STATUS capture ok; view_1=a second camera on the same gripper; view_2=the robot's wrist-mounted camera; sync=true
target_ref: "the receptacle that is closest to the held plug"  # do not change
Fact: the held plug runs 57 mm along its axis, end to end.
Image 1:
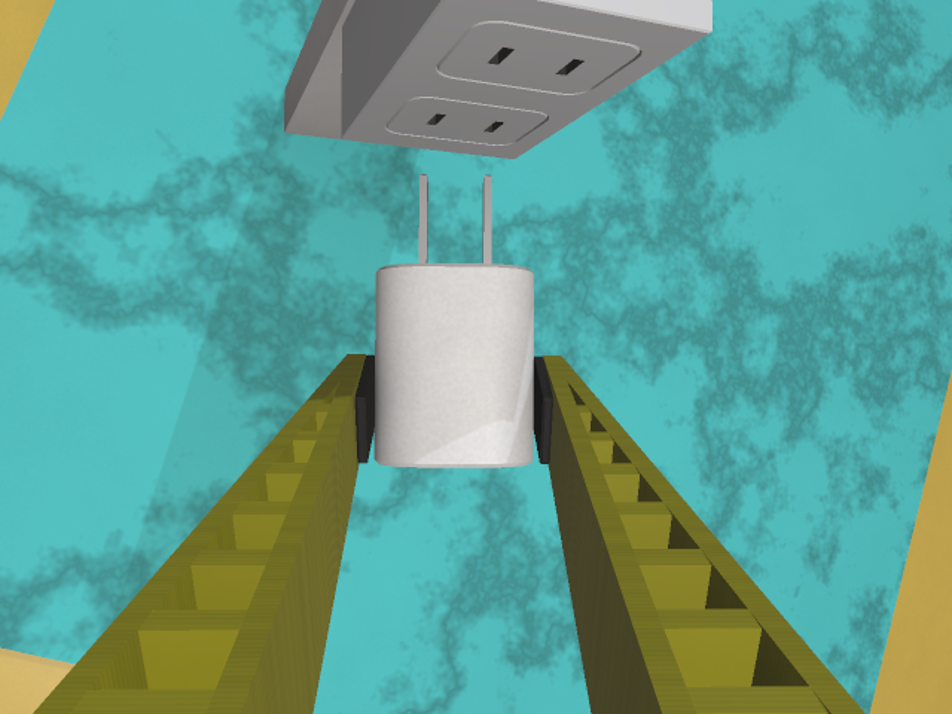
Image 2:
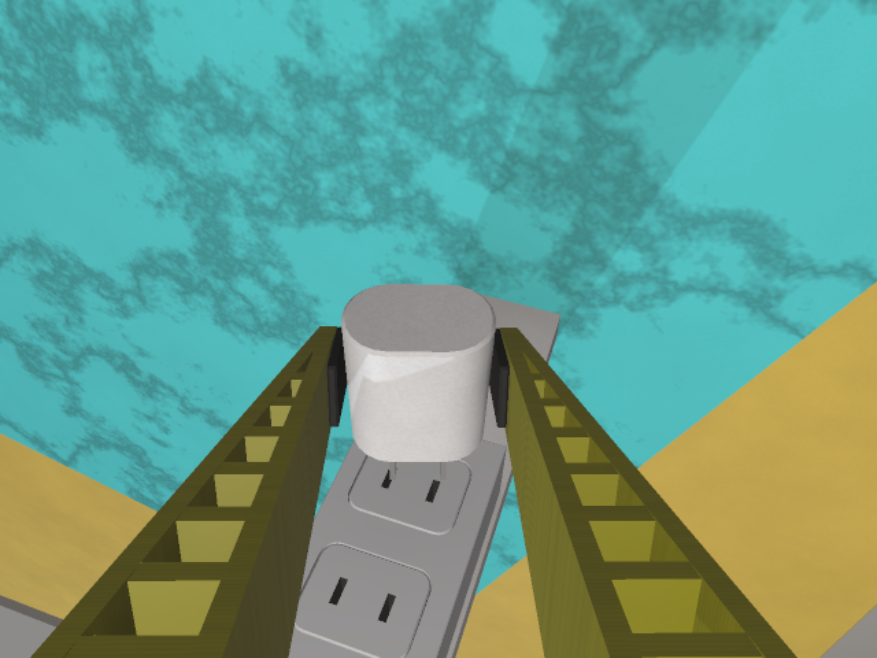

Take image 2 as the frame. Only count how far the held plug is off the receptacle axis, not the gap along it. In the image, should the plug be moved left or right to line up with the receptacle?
Left
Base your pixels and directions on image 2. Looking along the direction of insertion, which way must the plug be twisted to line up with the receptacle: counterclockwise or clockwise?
clockwise
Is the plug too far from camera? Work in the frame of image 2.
No
